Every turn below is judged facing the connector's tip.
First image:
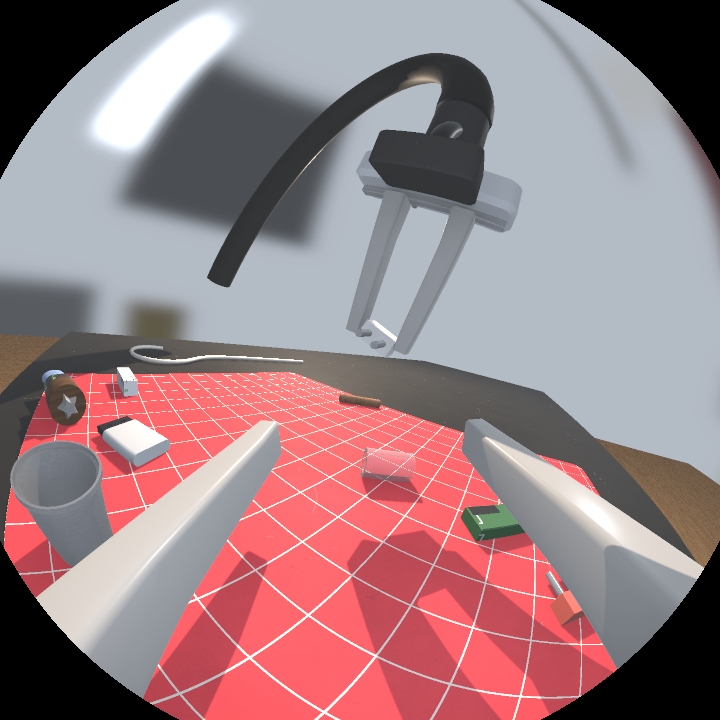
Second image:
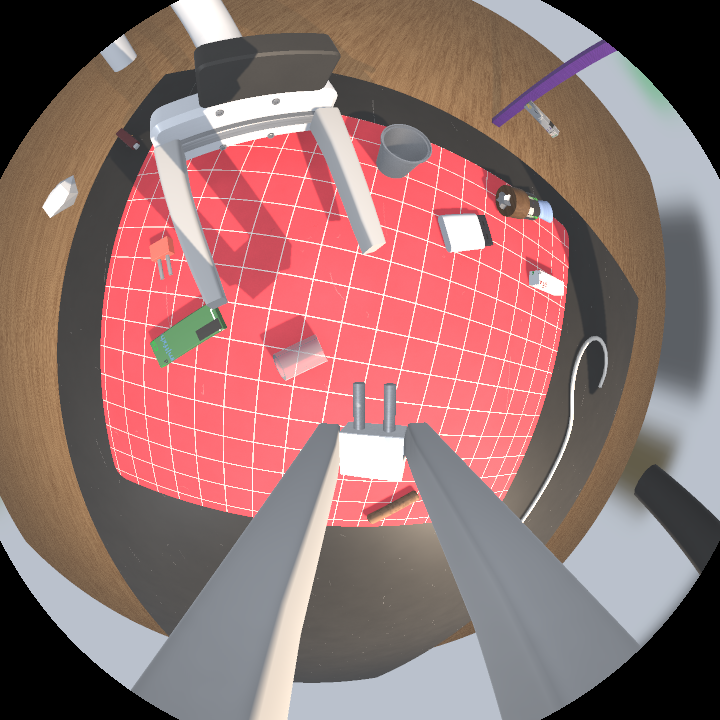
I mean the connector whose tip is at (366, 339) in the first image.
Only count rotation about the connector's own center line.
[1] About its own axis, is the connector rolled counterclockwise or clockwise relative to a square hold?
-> Clockwise
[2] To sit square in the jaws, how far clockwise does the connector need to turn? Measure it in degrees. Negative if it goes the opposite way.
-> -15.0
